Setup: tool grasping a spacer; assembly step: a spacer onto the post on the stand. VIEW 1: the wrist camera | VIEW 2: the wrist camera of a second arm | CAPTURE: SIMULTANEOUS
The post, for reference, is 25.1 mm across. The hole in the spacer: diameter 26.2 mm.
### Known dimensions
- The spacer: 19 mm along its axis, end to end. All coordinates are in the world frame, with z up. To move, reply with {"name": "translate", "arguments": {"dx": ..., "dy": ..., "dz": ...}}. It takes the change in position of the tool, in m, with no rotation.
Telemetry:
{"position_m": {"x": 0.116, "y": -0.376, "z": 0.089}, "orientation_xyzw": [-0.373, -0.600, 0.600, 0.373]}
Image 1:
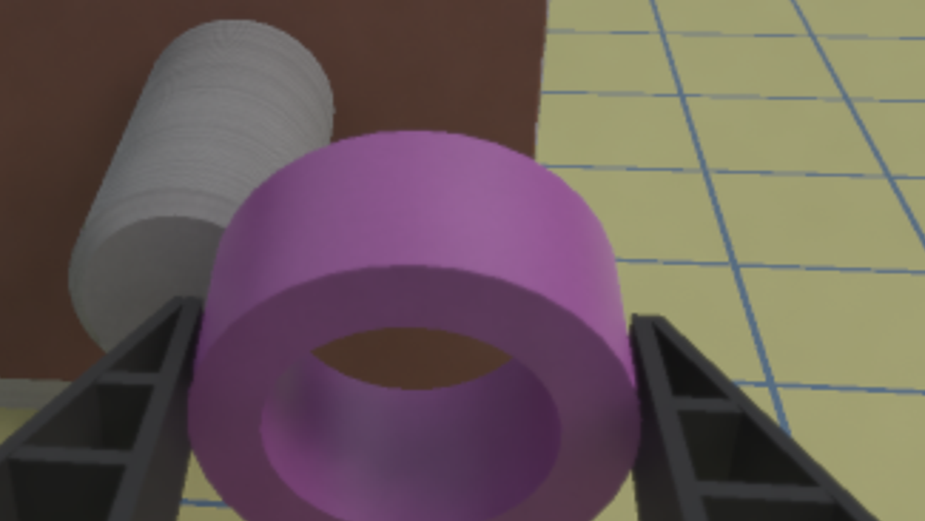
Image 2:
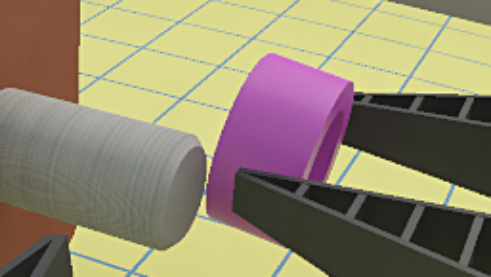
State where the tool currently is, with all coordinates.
{"x": 0.116, "y": -0.376, "z": 0.089}
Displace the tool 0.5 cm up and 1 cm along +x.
{"name": "translate", "arguments": {"dx": 0.010, "dy": 0.000, "dz": 0.005}}
